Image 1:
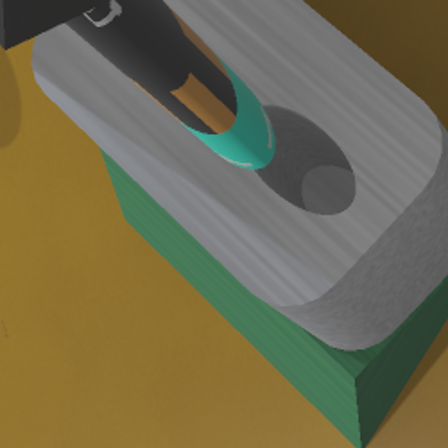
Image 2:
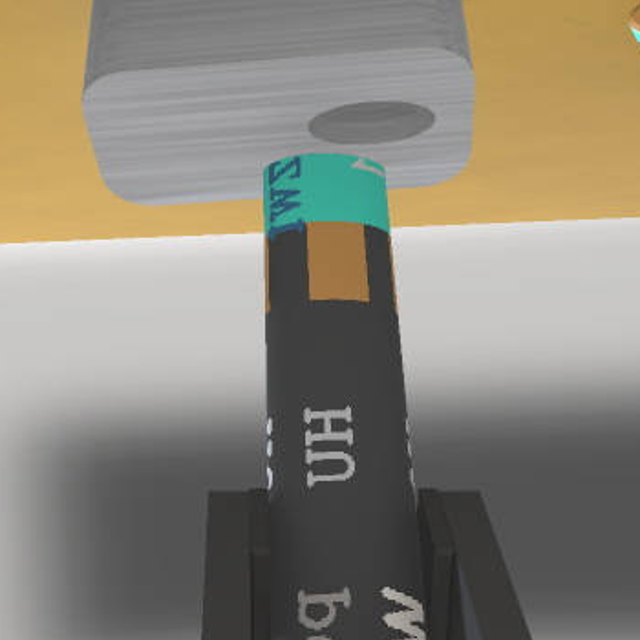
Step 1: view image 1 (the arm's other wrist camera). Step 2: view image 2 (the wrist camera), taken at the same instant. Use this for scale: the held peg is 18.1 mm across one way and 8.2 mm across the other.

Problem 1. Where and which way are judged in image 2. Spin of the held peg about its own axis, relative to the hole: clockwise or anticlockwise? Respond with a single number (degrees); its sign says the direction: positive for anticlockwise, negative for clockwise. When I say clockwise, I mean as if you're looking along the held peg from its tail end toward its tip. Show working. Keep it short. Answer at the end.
Across its tip, its midline runs from (271,167) to (376,167)
Matched to the hole, that would run from (271,171) to (376,163)
So it's rolled about 6° clockwise
Answer: -6
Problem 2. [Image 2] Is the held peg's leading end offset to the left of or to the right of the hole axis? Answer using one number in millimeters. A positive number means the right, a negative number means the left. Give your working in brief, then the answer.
Tip at (323,167), hole at (371,123)
Gap along the axis ≈ 6.6 mm
Pushed straight in, it lands at (322,135)
Its miss has a component of 50.1 px to the left
Scale that way ≈ 6.64 px/mm
Offset = 50.1 / 6.64 = 7.5 mm
Answer: -7.5
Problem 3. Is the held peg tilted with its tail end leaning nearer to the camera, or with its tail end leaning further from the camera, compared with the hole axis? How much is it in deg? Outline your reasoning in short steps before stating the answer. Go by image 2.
If it were straight, the held peg would be seen about 48° from end-on
It's seen about 48° from end-on
Its tail end leans 48 - 48 = 0°
Answer: 0°
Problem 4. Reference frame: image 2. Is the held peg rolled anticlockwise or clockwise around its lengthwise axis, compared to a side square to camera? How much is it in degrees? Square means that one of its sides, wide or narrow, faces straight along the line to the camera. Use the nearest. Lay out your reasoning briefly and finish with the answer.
Across its tip, its midline runs from (271,167) to (376,167)
Square to the camera, that would run from (271,170) to (376,164)
So it's rolled about 5° clockwise
Answer: 5° clockwise
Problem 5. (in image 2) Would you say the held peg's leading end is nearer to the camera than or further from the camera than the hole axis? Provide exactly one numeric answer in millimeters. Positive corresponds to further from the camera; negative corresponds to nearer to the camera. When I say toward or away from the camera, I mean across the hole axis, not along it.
1.7
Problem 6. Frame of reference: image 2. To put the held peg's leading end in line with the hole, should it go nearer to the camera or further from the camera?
Nearer
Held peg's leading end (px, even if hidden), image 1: (228,116)
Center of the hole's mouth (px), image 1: (296,159)
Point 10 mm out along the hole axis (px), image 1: (269,132)
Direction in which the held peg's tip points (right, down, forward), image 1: [0.46, 0.10, 0.88]
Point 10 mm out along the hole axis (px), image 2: (375,173)
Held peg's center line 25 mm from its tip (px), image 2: (331,304)
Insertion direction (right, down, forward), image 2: [0.00, -0.79, 0.61]
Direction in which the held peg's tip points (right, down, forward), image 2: [0.00, -0.79, 0.61]
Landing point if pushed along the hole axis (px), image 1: (247,134)
